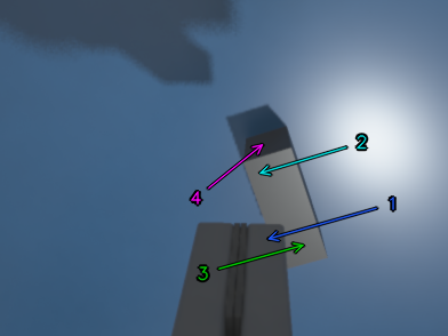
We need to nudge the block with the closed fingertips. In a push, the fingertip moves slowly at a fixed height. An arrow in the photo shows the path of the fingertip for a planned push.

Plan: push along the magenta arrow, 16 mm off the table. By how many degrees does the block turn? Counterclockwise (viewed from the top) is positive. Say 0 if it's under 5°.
-32
